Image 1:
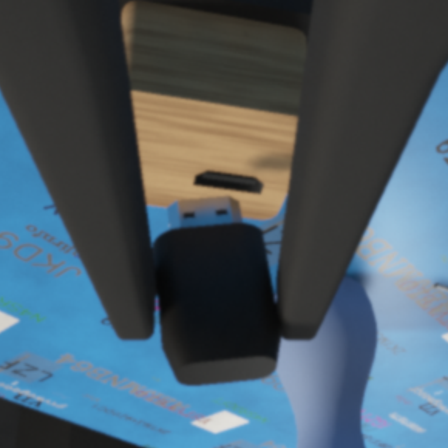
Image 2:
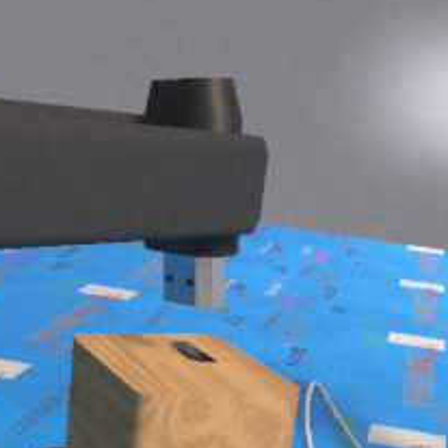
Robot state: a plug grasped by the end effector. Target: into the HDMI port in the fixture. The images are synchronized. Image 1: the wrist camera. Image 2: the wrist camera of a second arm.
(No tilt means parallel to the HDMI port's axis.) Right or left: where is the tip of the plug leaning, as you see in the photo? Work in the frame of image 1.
left
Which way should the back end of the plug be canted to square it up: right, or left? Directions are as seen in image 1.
It should be canted left.
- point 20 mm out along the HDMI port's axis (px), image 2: (203, 243)
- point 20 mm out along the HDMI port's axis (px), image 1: (230, 261)
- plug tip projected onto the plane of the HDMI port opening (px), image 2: (183, 361)
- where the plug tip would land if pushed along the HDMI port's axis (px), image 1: (203, 163)
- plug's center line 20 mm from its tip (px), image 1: (214, 288)
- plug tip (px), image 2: (189, 303)
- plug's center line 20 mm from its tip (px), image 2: (190, 186)
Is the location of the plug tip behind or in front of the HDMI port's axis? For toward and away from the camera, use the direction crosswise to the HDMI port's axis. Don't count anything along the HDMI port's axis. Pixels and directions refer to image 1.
in front
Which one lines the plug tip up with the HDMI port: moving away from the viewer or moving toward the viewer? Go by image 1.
away
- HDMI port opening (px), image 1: (229, 181)
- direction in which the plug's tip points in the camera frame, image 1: [-0.11, -0.86, 0.50]
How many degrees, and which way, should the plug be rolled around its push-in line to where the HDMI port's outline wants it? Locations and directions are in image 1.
11° clockwise.
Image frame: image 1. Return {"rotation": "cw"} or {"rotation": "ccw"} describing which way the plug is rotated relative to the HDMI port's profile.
{"rotation": "ccw"}
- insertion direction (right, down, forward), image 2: [-0.11, 0.93, 0.36]
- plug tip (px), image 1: (203, 204)
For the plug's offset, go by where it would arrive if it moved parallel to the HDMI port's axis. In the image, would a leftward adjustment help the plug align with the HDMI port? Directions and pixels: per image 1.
No
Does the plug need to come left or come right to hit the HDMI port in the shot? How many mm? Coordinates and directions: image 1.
Right, 5.3 mm
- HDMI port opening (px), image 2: (190, 351)
